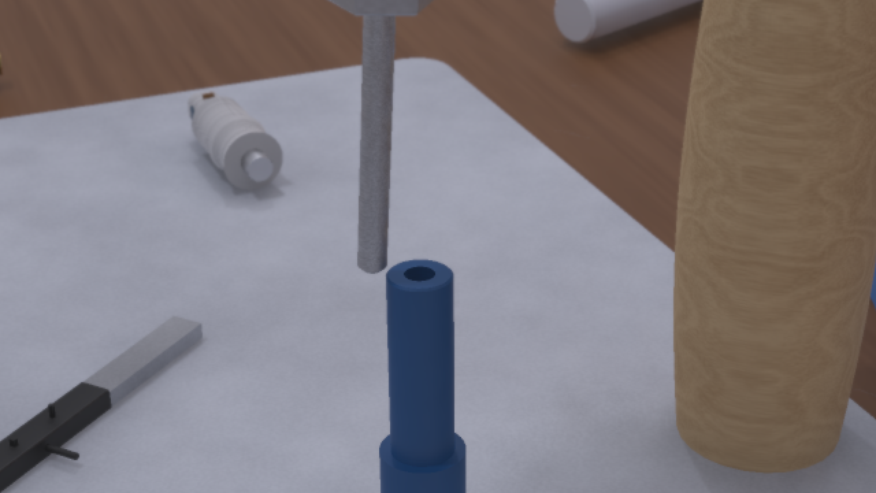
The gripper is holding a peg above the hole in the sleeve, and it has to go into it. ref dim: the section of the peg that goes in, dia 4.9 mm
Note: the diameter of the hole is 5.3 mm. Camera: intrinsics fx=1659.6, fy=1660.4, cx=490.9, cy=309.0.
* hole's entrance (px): [419, 273]
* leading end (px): [372, 268]
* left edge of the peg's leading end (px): [362, 268]
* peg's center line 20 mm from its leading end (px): [375, 160]
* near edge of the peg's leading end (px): [372, 273]
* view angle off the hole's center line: 62°
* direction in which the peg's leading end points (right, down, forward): [-0.06, 0.85, 0.53]
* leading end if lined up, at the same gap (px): [419, 265]
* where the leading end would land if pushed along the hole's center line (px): [372, 277]
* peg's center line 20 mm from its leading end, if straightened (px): [368, 157]
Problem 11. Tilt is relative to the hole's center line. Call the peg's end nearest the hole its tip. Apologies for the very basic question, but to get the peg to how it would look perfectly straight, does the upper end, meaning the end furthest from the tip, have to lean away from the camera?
Yes
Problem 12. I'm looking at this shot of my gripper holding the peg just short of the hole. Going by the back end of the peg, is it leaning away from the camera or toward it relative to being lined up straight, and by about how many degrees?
Toward the camera, 3°
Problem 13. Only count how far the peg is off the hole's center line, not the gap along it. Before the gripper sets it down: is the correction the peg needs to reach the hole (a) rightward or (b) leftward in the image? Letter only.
a
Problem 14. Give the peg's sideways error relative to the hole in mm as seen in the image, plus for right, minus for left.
-7.9 mm
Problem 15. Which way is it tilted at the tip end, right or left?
left
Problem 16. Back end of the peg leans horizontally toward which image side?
Right
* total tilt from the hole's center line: 5°
